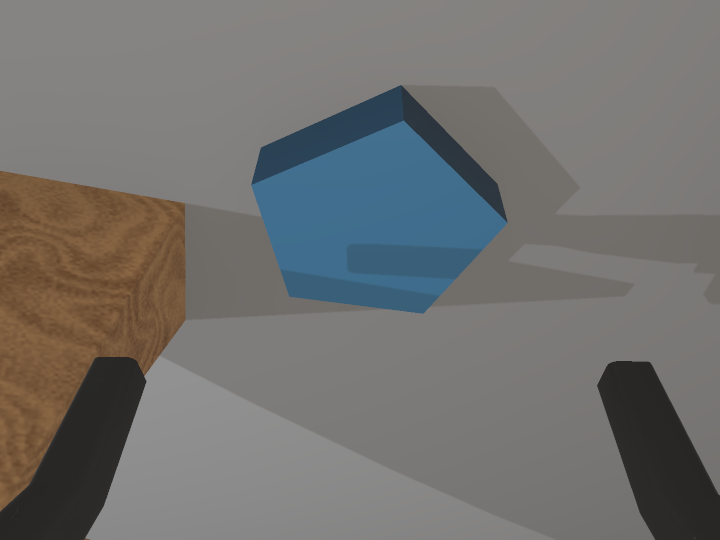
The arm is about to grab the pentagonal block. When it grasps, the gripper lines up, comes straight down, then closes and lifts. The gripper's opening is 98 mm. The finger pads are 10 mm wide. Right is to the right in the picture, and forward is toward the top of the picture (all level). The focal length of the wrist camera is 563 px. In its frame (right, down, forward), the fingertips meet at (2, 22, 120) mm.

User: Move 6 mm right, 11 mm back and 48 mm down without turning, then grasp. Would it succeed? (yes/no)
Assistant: yes
